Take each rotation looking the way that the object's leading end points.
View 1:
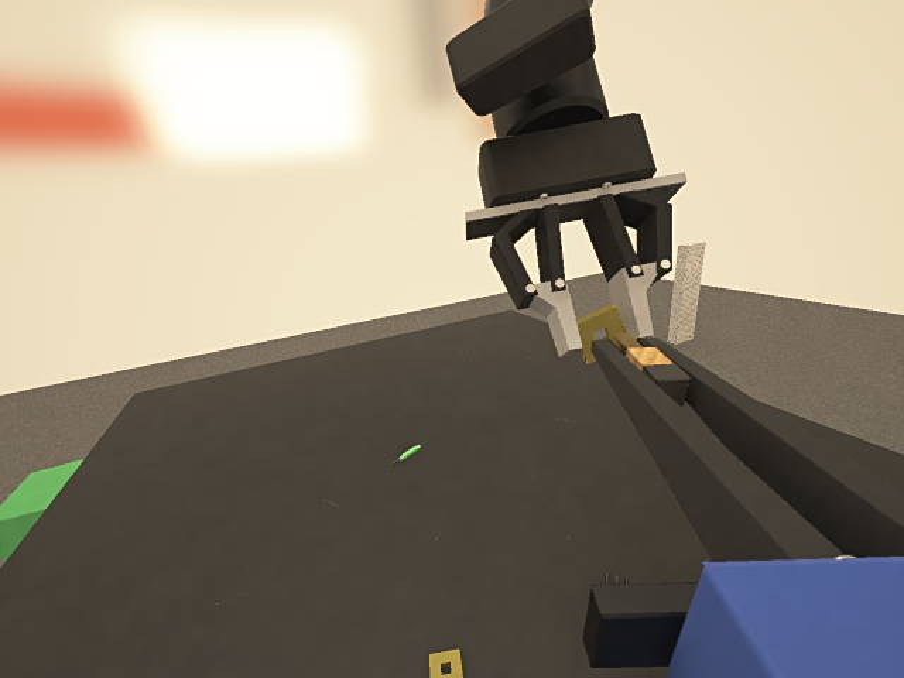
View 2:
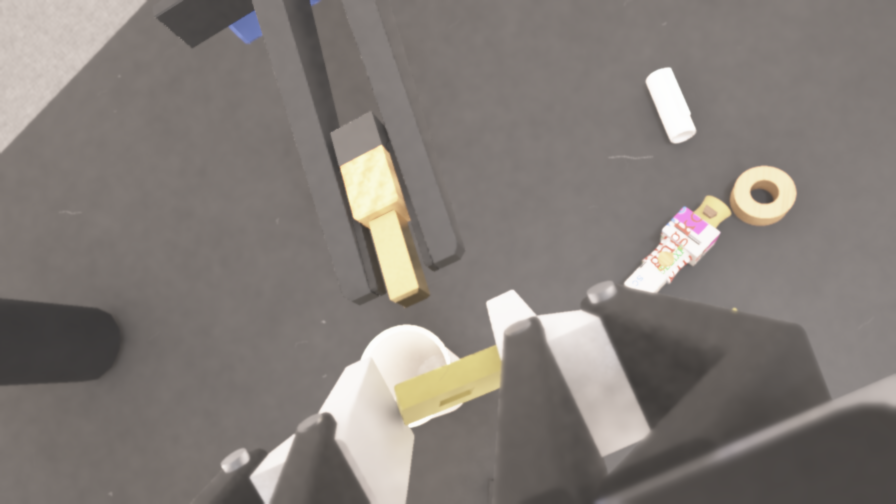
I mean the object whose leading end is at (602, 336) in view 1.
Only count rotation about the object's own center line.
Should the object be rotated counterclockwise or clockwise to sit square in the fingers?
counterclockwise
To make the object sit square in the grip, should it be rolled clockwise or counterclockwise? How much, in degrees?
counterclockwise, 17°
